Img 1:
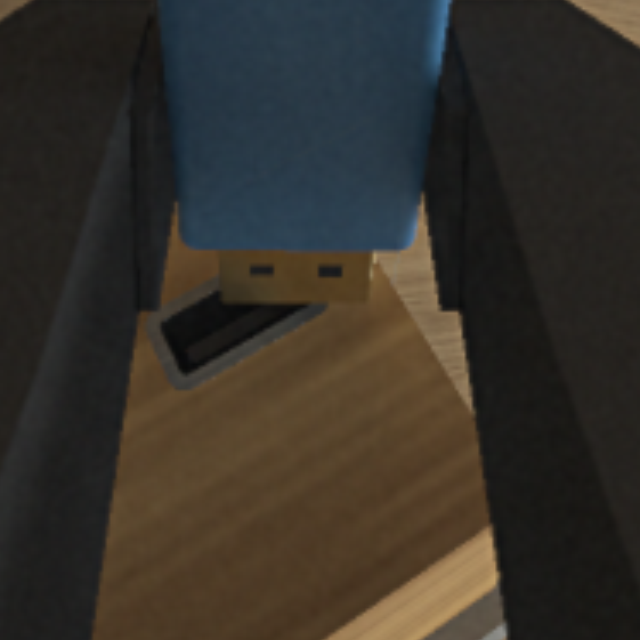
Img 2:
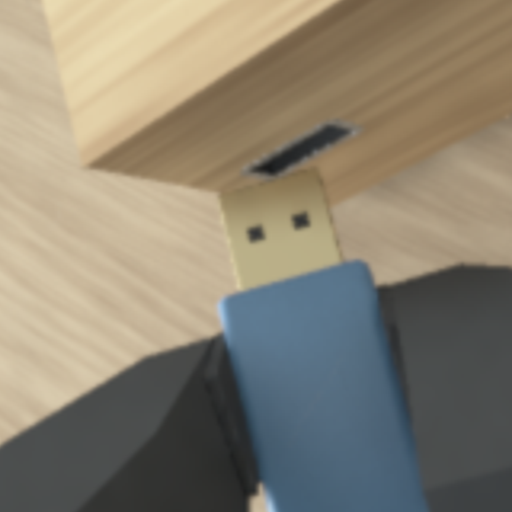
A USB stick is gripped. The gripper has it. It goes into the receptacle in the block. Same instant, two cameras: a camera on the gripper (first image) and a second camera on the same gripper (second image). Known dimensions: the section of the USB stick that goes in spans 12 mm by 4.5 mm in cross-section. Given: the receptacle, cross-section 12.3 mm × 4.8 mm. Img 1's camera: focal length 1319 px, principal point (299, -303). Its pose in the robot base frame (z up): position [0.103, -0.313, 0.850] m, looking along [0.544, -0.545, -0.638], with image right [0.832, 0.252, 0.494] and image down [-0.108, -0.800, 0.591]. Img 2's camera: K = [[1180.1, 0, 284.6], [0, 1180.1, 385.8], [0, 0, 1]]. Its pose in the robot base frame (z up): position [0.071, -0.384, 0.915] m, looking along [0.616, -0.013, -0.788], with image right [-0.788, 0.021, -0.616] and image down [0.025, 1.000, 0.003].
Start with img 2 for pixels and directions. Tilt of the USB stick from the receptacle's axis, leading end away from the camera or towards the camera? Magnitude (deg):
towards, 2°
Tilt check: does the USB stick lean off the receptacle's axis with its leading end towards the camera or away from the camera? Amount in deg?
towards, 2°
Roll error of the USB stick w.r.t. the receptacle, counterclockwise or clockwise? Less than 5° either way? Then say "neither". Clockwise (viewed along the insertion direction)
clockwise
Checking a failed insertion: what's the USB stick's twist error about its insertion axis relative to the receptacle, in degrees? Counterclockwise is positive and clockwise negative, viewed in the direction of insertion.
-30°
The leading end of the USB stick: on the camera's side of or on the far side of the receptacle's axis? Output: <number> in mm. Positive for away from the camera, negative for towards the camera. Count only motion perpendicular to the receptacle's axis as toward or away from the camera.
2
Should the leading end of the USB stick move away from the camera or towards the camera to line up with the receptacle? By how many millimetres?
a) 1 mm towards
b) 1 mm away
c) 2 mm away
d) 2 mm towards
d
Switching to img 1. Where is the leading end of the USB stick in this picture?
(295, 276)
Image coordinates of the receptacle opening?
(238, 311)
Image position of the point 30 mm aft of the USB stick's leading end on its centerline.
(300, 62)
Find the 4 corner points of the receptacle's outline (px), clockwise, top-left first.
(157, 323), (289, 249), (318, 299), (183, 378)
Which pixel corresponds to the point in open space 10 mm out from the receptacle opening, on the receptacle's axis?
(234, 257)
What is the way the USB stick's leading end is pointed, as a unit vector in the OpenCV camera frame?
[-0.01, 0.76, 0.65]
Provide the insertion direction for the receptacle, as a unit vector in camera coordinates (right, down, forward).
[0.00, 0.73, 0.68]
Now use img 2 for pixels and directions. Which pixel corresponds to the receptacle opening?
(300, 150)
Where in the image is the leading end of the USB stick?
(269, 185)
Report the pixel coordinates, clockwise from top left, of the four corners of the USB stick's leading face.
(215, 195), (317, 165), (322, 176), (224, 205)
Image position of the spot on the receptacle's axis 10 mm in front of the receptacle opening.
(323, 232)
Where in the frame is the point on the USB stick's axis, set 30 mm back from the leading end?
(333, 437)
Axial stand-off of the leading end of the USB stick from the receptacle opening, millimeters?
2 mm
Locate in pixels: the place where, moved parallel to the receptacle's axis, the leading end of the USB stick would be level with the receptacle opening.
(264, 168)
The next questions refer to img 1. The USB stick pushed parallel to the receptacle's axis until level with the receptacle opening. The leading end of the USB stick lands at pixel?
(295, 288)
